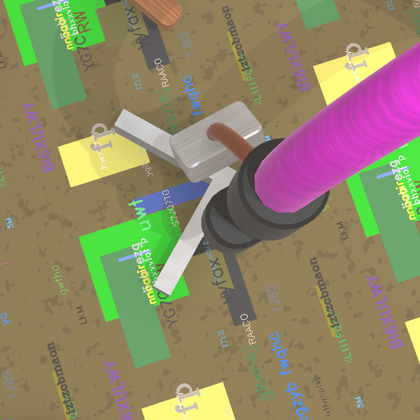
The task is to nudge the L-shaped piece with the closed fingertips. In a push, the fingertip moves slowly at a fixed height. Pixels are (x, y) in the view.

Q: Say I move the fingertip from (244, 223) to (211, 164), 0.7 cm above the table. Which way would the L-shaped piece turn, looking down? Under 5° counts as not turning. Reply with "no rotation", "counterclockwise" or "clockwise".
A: counterclockwise
